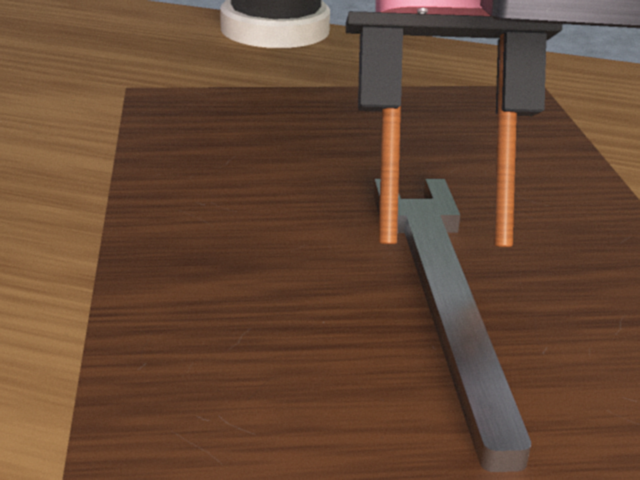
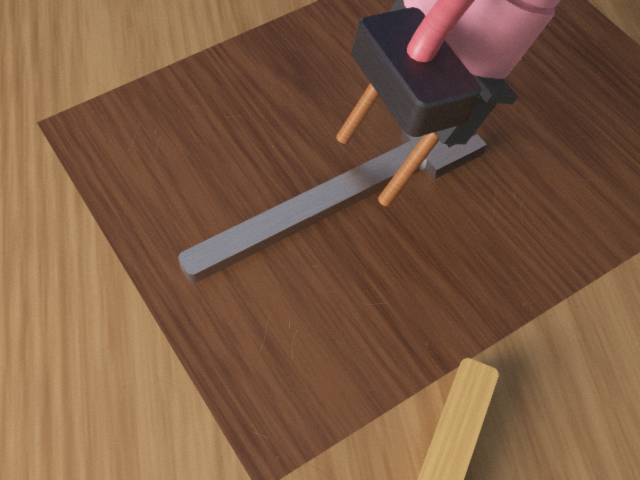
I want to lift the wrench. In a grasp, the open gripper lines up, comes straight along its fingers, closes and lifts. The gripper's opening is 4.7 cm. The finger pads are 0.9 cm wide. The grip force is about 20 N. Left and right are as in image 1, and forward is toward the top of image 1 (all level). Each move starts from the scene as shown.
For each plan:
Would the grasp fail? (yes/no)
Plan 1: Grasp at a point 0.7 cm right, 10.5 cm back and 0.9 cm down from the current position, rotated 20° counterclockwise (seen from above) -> yes
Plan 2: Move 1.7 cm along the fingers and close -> no
